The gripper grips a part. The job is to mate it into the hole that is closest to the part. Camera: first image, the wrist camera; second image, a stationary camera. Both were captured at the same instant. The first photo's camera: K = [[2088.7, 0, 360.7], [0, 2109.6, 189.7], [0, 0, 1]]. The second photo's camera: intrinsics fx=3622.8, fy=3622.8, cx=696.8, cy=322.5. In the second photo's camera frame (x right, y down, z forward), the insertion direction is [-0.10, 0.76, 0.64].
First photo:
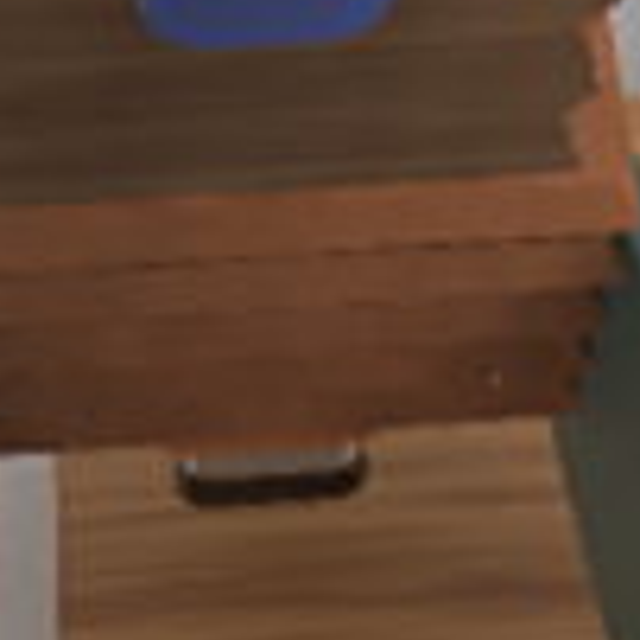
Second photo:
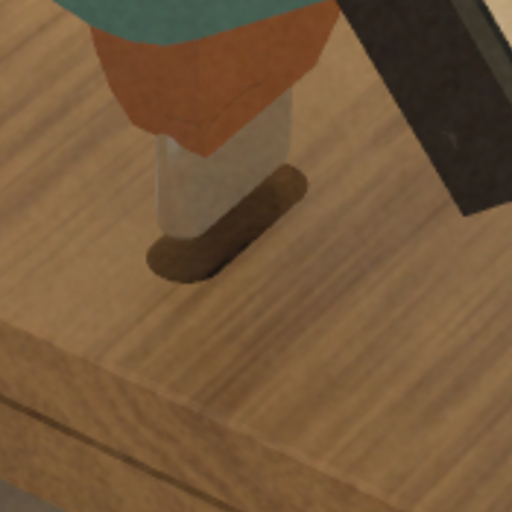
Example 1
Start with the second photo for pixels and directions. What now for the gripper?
It's lined up and straight, so push it straight in.

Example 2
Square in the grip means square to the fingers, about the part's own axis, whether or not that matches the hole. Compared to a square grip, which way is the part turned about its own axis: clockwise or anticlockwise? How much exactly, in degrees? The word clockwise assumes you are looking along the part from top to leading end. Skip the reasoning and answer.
2° anticlockwise
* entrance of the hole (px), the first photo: [271, 471]
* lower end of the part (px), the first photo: [270, 453]
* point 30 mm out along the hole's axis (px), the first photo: [263, 291]
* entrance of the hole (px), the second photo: [228, 220]
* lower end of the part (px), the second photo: [223, 188]
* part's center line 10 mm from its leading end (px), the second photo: [226, 60]
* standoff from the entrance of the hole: 2 mm
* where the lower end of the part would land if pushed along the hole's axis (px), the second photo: [223, 218]
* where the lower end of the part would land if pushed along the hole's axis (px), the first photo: [271, 465]

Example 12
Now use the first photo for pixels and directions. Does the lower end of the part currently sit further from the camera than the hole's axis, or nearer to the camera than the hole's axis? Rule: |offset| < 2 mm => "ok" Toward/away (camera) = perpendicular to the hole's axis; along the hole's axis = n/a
ok
